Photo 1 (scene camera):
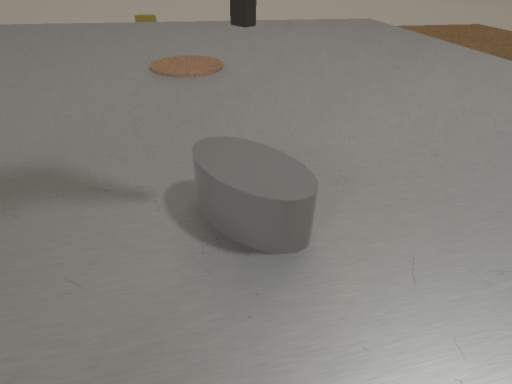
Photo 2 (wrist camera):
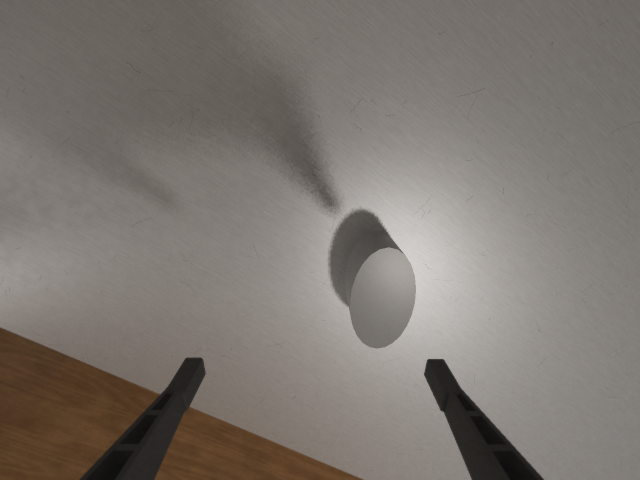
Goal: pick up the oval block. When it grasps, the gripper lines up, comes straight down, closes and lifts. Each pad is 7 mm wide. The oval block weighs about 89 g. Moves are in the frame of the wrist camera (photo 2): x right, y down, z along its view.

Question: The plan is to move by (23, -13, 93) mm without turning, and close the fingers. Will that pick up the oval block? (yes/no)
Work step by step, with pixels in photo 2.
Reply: Open fingertips: (285, 291) and (404, 292)
Their height above the table: 7 mm
Way in: clear.
The fingers overlap it by 27 mm from their tips.
Width at the pads: 44 mm
Once gripped, the pads press on it about 10° from head-on.
Weight: about 89 g
Center of mass: (377, 289), 9 mm horizontally from the middle of where it's gripped
The pads can hold that.
Answer: yes

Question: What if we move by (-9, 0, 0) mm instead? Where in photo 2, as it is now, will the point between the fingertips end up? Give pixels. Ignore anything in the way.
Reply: (295, 366)

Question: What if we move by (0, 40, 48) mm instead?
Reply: (316, 391)

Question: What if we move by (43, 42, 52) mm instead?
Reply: (383, 390)

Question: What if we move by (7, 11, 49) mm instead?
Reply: (327, 344)

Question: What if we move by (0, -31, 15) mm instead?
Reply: (316, 288)

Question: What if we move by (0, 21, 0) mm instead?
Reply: (315, 413)

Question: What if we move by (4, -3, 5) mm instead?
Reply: (323, 353)

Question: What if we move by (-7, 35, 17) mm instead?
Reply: (302, 417)
